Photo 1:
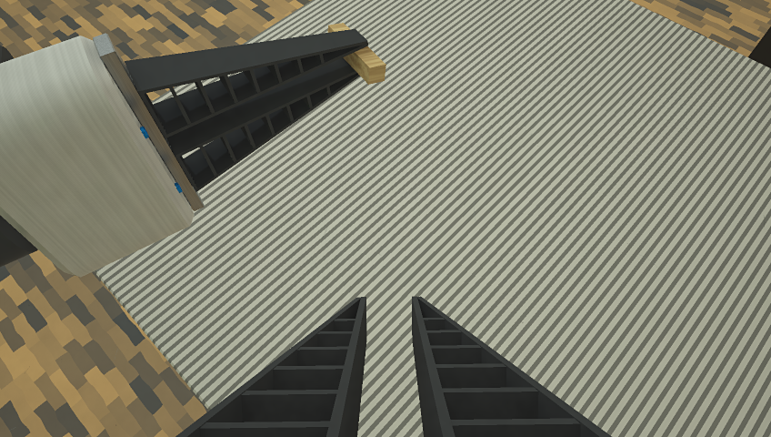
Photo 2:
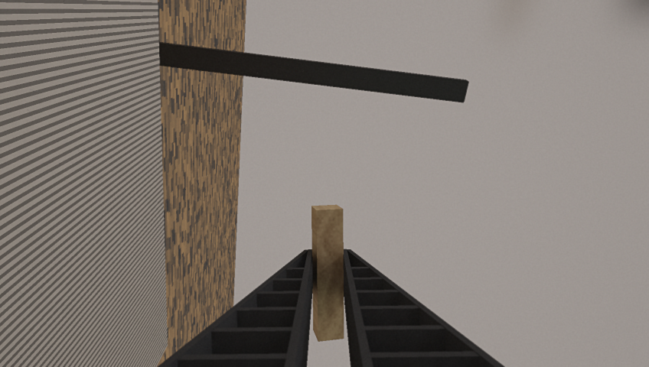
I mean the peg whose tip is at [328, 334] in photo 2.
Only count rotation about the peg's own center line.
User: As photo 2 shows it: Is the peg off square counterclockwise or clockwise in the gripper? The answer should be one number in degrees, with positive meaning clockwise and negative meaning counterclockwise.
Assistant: -12
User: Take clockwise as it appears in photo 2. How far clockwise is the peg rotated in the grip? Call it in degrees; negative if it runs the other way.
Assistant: -12
